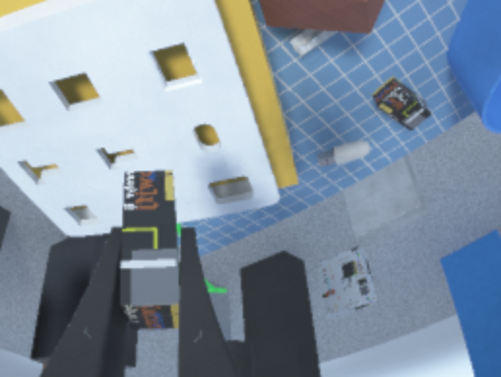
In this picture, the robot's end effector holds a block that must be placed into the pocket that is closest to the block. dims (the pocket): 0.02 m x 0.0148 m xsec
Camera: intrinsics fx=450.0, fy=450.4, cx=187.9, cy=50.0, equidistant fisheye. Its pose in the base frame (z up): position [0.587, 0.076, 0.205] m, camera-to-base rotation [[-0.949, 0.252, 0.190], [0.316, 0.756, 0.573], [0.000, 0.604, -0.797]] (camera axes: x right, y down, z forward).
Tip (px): [151, 189]
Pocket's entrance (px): [174, 67]
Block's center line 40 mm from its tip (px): [153, 312]
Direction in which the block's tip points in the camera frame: [-0.06, -0.59, 0.81]
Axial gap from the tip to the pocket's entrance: 0.0625 m
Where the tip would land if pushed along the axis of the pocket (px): [160, 61]
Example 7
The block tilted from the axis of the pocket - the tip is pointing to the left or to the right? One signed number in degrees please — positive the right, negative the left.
-3.5
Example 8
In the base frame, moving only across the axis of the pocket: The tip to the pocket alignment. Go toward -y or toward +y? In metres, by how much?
+y, 0.0050 m
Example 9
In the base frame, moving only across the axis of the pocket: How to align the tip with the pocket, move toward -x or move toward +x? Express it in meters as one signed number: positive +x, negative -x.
-0.0044
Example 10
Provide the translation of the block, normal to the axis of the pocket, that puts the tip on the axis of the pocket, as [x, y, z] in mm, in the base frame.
[-4.4, 5.0, 0.0]
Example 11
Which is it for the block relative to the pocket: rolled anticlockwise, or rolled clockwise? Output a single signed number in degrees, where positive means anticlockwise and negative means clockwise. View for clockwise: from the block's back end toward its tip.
-16.9
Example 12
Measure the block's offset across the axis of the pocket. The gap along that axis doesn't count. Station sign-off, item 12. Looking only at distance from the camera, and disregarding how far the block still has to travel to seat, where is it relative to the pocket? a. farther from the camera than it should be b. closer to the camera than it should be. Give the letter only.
b
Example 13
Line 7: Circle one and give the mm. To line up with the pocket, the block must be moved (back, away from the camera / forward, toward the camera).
Back, away from the camera, 2.9 mm
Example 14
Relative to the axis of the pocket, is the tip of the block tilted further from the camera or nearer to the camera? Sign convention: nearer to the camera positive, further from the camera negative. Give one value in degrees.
-1.2
